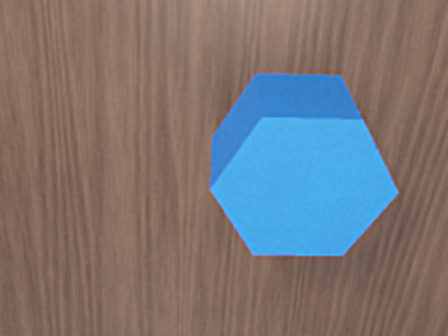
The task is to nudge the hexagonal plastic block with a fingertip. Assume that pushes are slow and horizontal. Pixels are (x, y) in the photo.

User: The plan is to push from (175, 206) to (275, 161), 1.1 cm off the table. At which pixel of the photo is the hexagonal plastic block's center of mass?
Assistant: (298, 163)

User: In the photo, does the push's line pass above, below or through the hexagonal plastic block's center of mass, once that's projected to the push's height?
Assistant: Through it

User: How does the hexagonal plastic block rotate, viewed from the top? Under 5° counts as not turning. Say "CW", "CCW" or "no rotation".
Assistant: no rotation
